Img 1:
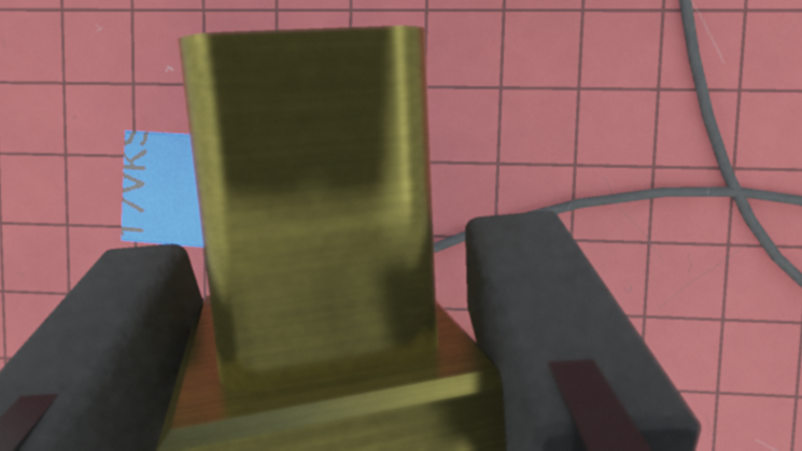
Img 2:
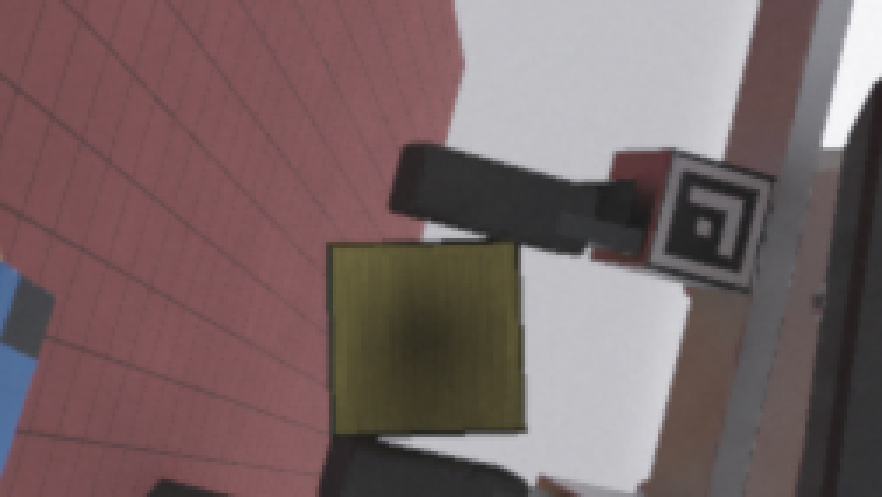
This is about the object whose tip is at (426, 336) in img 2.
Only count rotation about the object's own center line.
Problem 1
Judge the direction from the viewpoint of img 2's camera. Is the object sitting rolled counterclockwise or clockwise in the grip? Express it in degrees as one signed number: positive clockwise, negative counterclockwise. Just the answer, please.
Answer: -15
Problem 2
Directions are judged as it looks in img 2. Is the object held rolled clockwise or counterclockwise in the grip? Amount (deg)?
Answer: Counterclockwise, 15 degrees
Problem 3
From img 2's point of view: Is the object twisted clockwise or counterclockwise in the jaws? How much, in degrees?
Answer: Counterclockwise, 15 degrees
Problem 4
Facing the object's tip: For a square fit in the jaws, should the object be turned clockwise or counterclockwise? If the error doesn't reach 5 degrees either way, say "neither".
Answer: Clockwise
